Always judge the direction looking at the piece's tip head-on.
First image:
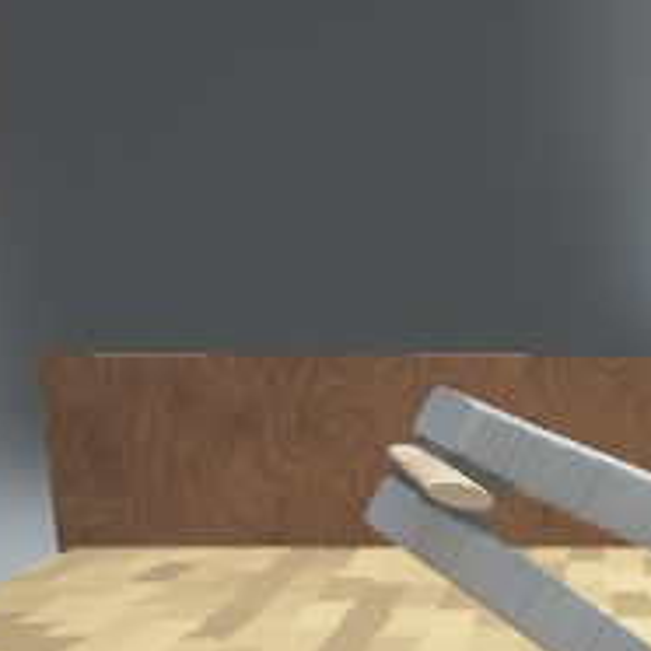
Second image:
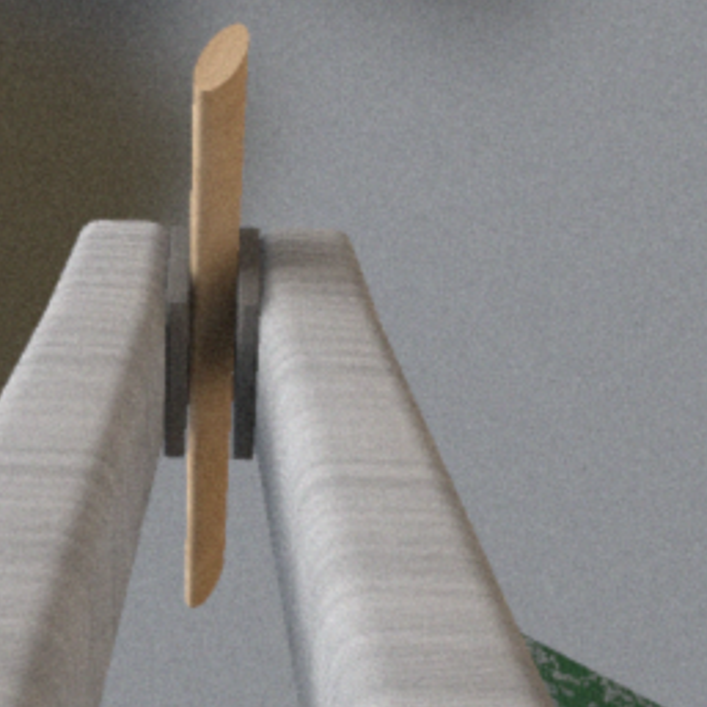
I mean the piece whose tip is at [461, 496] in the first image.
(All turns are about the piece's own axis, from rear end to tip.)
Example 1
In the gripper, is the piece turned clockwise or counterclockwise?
Counterclockwise
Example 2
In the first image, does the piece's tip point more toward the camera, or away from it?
Toward
